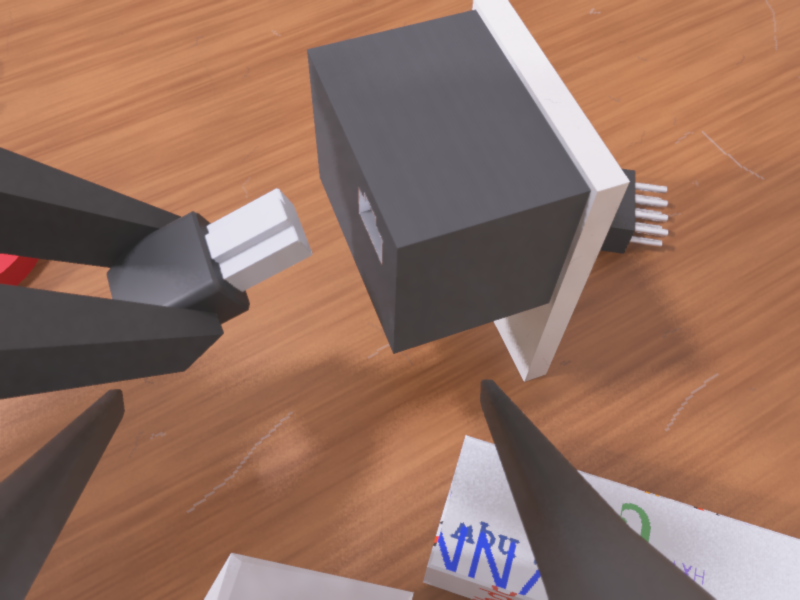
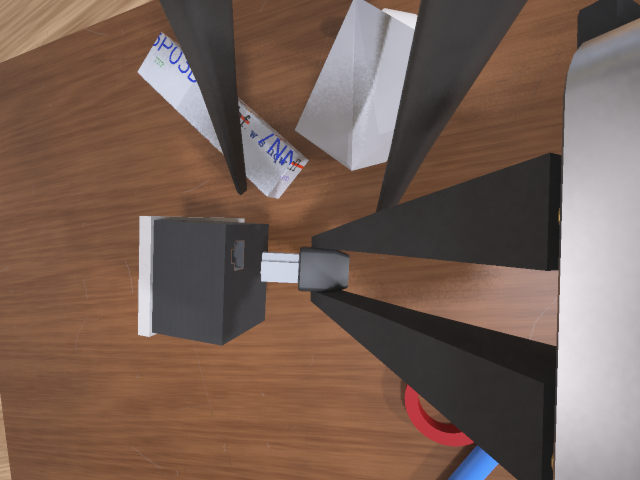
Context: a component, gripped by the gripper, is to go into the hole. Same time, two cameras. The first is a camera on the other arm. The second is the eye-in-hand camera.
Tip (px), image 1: [295, 221]
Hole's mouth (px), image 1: [370, 225]
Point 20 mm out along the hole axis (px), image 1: [264, 256]
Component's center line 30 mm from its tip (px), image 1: [153, 297]
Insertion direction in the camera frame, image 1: [0.93, -0.29, 0.20]
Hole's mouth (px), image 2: [239, 255]
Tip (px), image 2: [262, 266]
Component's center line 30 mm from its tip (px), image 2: [335, 269]
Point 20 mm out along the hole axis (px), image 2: [281, 259]
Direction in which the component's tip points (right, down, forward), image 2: [-1.00, -0.05, -0.05]
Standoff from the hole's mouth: 1.3 cm
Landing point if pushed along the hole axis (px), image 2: [235, 263]
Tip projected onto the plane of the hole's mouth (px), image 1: [364, 201]
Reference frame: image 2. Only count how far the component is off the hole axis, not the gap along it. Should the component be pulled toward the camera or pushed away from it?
pushed
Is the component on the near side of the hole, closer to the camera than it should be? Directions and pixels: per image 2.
Yes
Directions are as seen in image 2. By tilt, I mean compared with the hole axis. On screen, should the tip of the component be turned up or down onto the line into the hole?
up
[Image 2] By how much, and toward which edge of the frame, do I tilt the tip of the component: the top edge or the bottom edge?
2.7° toward the top edge
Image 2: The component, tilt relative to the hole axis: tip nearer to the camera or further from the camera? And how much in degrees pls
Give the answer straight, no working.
Nearer, 20.6°
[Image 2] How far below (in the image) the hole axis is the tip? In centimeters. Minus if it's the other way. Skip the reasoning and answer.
0.4
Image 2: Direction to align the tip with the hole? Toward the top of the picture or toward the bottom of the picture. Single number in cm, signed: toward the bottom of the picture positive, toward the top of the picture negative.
-0.4
